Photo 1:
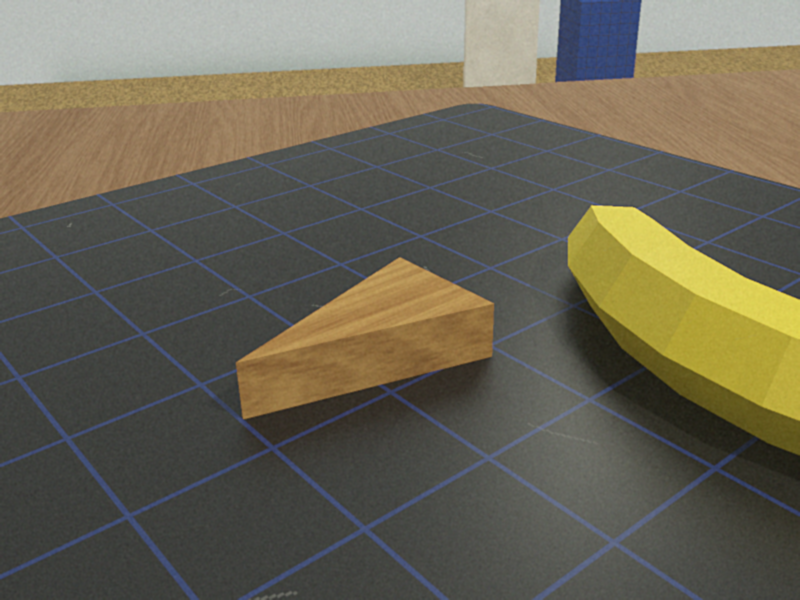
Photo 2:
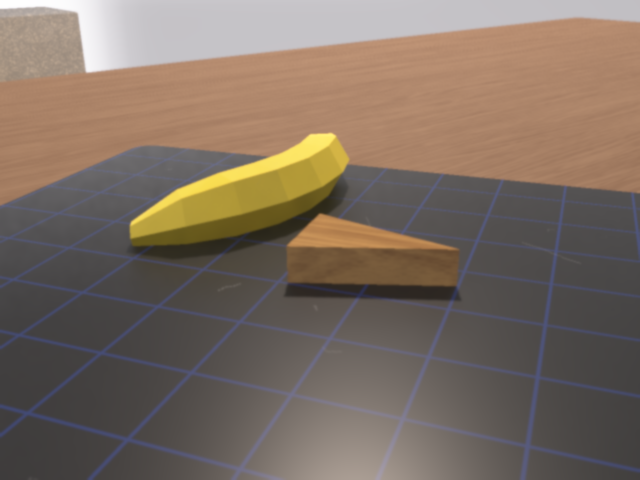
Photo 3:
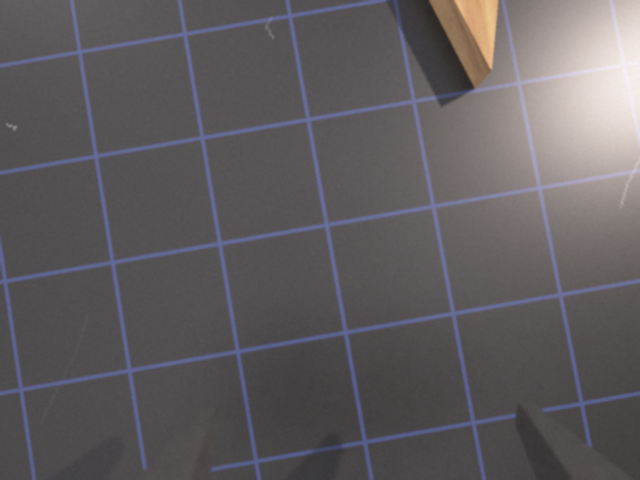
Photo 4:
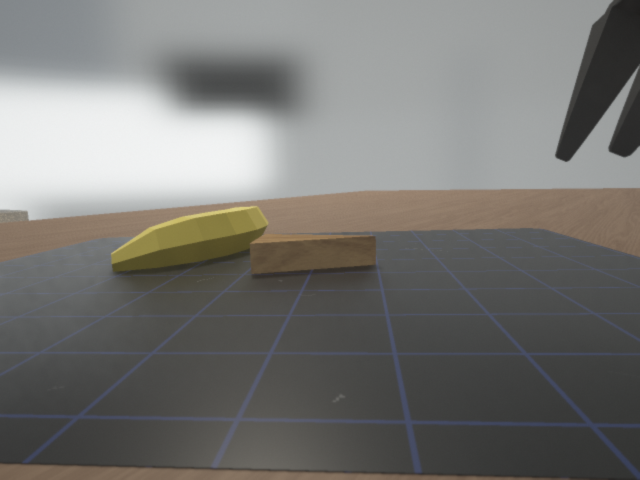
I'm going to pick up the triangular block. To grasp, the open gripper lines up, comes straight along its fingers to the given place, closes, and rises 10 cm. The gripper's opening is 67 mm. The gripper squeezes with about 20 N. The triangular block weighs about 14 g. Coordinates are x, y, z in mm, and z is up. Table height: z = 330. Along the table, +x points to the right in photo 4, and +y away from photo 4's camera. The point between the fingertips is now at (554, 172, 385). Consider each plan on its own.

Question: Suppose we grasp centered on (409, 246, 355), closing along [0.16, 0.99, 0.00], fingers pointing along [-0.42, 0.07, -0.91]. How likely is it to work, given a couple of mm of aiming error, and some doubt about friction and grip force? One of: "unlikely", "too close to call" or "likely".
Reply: unlikely

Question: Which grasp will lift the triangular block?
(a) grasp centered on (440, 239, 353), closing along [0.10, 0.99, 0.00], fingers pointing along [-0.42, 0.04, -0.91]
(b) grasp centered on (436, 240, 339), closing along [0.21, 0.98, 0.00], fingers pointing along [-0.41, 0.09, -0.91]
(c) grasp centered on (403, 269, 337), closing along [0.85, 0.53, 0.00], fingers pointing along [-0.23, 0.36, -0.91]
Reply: (b)

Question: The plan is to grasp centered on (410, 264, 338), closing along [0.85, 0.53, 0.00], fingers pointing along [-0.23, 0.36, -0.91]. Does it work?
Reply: No.

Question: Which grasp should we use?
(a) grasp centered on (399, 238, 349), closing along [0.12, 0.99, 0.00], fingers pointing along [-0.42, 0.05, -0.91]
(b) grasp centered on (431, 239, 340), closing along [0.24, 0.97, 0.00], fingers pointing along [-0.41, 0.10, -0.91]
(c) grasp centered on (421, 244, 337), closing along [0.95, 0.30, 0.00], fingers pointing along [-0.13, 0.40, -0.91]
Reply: (b)

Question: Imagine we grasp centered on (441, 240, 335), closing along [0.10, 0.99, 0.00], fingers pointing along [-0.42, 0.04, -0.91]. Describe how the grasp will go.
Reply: It's held firmly, and lifts cleanly.

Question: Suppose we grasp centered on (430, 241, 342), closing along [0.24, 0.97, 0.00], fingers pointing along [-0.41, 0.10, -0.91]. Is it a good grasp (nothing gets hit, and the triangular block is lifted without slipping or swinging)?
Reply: Yes.

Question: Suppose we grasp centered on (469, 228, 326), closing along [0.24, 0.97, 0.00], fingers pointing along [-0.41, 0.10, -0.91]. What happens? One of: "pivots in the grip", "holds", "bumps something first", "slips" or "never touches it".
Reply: bumps something first

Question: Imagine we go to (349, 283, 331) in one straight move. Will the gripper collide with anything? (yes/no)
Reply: yes
